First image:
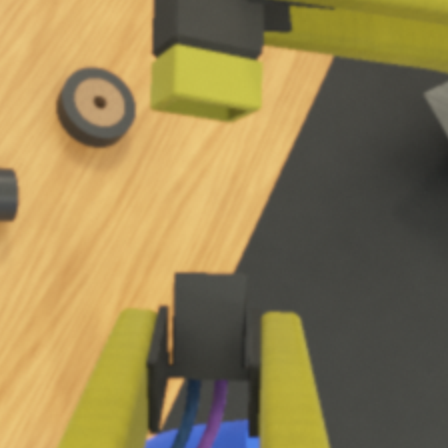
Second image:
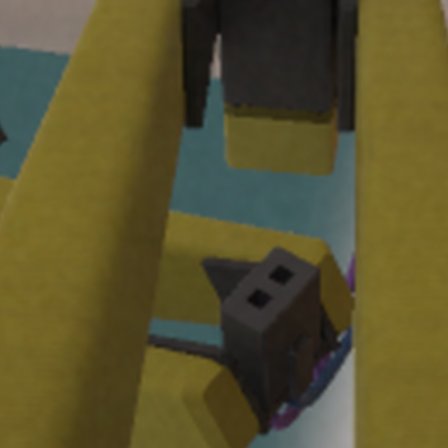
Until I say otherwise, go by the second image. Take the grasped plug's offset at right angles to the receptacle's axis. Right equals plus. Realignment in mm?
3 mm

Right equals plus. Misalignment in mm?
-3 mm
